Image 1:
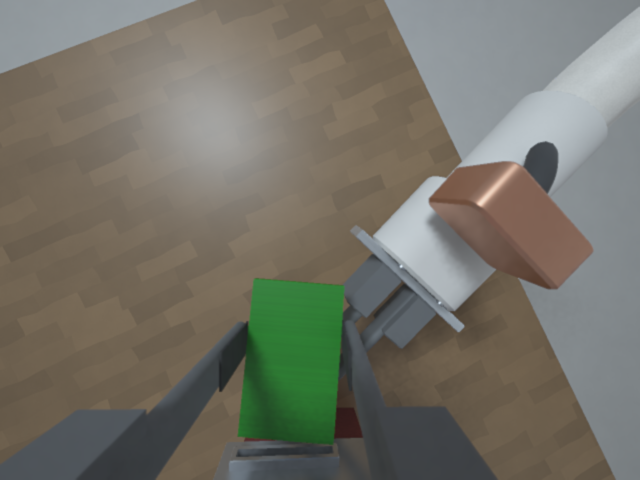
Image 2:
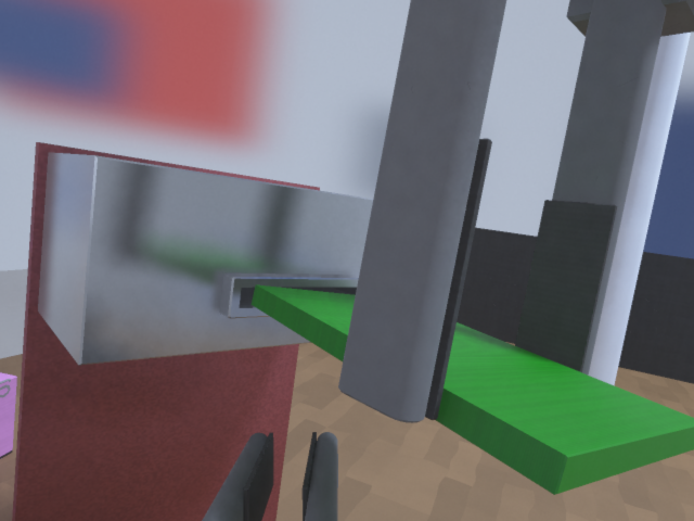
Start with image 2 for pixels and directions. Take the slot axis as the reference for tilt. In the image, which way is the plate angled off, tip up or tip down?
Tip up
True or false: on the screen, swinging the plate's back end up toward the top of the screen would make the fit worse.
False
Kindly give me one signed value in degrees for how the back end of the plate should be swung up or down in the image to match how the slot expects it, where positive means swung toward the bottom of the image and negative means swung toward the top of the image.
-3°
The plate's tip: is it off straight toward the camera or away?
Away, by 3°.
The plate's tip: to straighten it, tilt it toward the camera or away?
Toward, by 3°.
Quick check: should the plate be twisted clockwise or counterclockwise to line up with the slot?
counterclockwise
